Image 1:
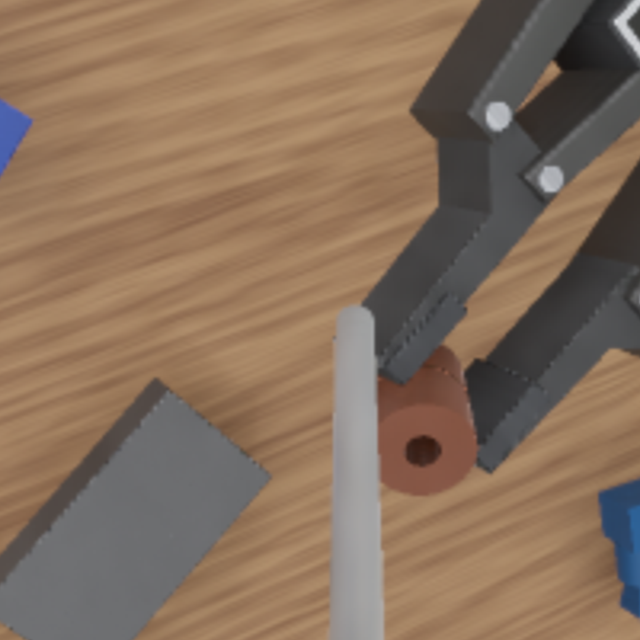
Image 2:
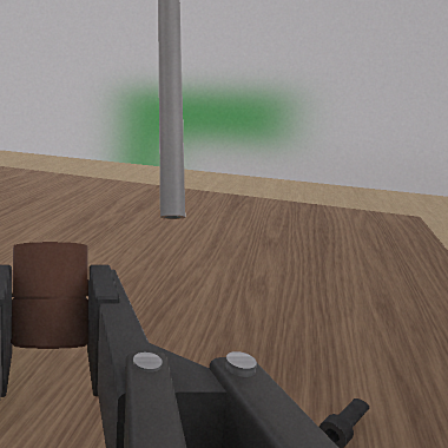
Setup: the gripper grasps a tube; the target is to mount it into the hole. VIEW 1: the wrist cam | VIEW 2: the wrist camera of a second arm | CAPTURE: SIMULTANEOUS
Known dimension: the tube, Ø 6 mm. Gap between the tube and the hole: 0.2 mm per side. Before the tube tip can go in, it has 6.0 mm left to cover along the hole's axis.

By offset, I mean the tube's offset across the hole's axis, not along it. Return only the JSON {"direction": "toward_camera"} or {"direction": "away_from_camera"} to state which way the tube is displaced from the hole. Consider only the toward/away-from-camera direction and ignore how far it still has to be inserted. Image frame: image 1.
{"direction": "toward_camera"}

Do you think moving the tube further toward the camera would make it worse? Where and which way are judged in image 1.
Yes

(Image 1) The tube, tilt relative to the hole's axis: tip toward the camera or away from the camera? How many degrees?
2.1° away

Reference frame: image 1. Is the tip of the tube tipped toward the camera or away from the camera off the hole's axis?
Away

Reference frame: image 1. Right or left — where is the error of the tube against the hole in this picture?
Left

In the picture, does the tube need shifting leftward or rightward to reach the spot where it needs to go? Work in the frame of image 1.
It needs shifting rightward.
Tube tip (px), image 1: (354,322)
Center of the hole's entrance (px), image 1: (422,451)
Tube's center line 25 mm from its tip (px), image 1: (355,404)
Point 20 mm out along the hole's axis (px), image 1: (432,522)
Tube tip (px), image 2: (172,217)
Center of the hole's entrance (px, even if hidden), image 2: (50,246)
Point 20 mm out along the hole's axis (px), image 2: (50,171)
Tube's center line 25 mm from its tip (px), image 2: (171,120)
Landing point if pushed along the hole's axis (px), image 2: (174,241)
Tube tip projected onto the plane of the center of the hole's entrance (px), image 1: (353,304)

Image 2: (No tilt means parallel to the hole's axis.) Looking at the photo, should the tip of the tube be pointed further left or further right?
It should be pointed further right.

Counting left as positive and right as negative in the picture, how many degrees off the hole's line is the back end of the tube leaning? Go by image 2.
-2.7°
